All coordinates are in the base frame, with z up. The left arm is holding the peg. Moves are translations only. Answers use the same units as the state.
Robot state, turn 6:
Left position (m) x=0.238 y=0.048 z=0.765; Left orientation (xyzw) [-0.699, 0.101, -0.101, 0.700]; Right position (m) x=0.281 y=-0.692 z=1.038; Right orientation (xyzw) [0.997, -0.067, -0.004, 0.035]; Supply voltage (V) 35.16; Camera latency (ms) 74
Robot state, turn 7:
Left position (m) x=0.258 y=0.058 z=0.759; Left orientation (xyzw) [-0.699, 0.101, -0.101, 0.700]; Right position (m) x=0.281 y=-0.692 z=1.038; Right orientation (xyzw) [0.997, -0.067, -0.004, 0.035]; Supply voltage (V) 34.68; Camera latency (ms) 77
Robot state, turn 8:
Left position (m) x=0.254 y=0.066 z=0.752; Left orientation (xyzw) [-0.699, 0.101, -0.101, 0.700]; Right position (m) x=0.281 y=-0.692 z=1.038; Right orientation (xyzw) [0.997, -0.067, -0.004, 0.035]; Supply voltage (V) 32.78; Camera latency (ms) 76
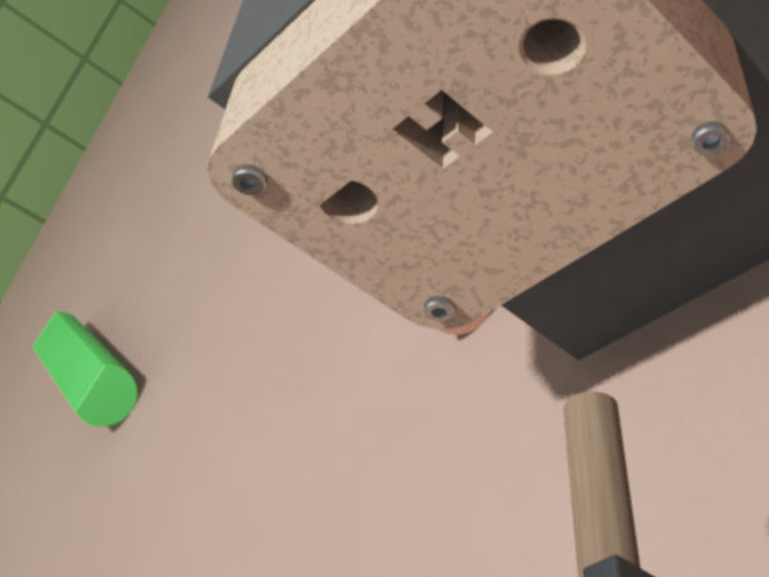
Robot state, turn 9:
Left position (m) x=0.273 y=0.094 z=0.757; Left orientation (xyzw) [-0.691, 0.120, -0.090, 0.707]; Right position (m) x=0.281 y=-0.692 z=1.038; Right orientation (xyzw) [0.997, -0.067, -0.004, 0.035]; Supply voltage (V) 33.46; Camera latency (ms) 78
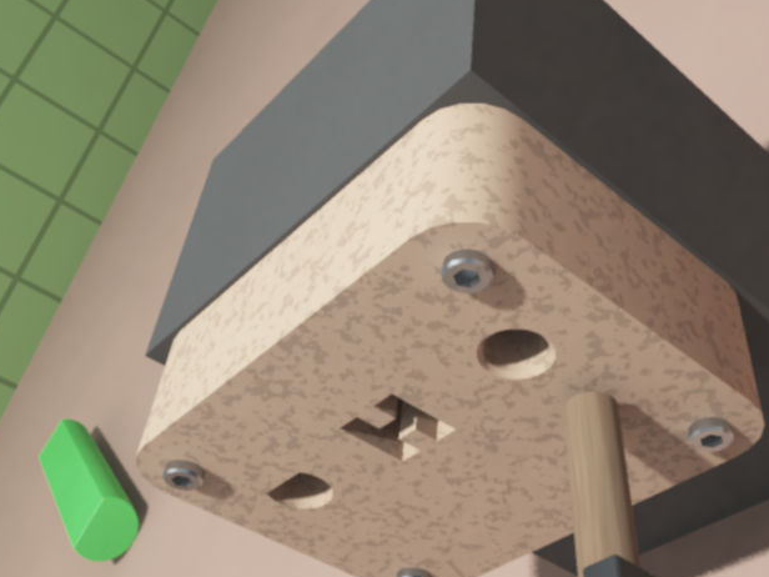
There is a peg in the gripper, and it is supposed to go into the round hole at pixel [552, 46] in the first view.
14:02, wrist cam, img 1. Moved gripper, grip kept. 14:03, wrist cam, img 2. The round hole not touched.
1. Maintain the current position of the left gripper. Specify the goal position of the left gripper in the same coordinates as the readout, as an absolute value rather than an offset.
x=0.273 y=0.094 z=0.757
